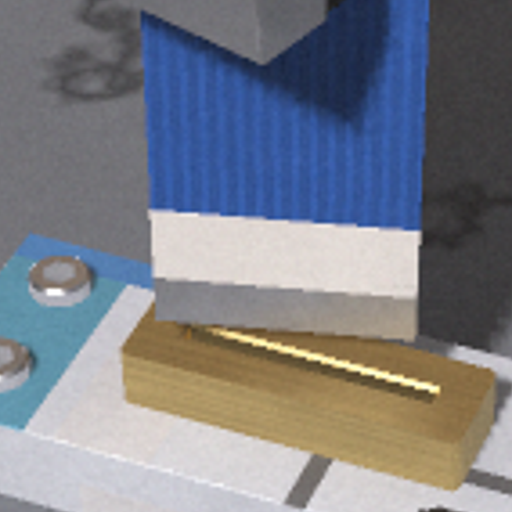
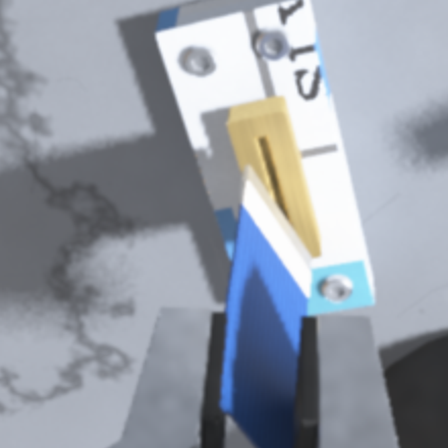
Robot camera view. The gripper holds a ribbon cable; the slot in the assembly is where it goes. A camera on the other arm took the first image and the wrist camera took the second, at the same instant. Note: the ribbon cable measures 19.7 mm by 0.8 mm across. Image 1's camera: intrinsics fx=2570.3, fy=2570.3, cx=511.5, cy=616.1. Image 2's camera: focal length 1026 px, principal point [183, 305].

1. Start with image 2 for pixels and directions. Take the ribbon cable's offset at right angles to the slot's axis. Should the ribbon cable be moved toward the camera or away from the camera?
toward the camera
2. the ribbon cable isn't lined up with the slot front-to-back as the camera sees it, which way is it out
back, away from the camera
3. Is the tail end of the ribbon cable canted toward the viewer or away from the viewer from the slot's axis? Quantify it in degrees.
Away, 1°
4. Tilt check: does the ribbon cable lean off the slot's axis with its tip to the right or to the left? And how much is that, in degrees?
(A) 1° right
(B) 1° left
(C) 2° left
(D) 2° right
D
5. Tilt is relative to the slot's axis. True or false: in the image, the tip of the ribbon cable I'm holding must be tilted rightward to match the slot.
False
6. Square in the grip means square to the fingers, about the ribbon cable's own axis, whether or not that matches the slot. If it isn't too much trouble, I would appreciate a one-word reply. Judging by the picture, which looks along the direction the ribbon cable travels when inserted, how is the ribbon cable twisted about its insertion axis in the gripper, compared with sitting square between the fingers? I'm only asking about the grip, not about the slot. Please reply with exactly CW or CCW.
CCW
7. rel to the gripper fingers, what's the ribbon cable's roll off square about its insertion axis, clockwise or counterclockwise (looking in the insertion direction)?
counterclockwise
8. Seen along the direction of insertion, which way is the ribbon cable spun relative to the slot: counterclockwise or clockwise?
It's spun counterclockwise.
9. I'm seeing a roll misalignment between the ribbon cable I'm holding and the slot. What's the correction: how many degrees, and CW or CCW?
16° CW
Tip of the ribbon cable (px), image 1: [286, 326]
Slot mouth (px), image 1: [308, 361]
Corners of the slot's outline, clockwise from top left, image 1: [190, 323], [435, 389], [429, 400], [183, 334]
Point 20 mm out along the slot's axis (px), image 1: [304, 146]
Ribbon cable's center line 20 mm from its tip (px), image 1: [284, 101]
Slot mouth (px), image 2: [276, 193]
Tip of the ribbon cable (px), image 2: [278, 213]
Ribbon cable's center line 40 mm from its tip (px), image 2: [260, 398]
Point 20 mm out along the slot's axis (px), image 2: [273, 272]
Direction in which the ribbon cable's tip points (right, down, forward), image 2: [0.13, -0.65, 0.75]
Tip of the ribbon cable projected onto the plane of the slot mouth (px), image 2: [279, 202]
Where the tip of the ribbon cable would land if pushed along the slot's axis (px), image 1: [286, 355]
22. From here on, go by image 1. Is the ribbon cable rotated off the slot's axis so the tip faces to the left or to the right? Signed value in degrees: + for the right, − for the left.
-1
